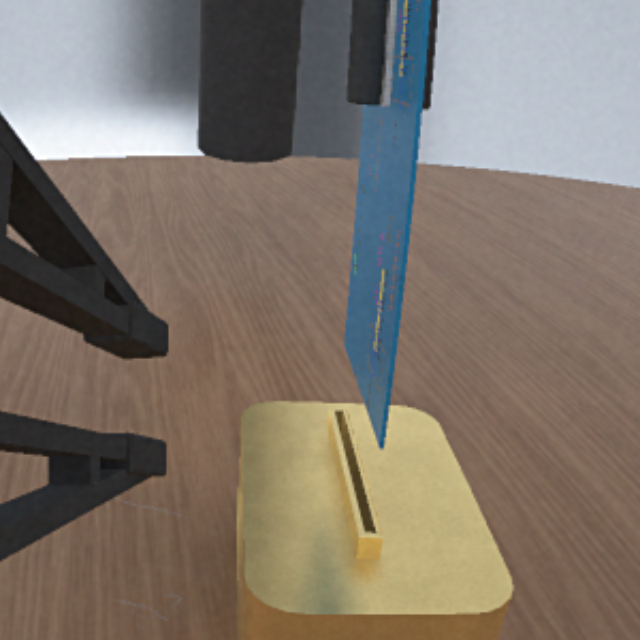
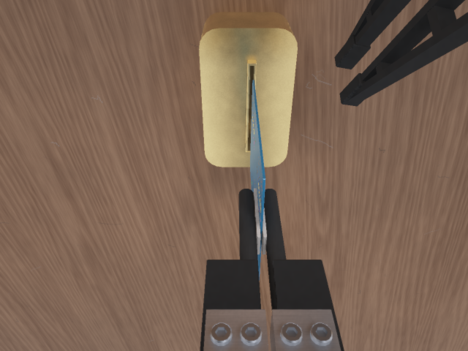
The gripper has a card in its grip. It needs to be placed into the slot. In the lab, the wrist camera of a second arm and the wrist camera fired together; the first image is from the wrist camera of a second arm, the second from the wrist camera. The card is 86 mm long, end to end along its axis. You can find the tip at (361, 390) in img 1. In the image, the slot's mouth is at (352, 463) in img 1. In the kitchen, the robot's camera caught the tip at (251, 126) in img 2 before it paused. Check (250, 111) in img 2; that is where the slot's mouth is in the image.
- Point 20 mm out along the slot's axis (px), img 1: (361, 384)
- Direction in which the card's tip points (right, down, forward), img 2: [0.00, -0.59, 0.81]
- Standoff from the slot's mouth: 18.7 mm
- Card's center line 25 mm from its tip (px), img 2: (253, 150)
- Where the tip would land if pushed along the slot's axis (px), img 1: (352, 463)
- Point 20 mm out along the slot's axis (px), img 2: (252, 127)

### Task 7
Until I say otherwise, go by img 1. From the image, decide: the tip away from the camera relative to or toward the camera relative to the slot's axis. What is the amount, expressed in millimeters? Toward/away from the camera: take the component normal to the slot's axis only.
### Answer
0.0 mm
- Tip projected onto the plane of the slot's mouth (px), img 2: (250, 111)
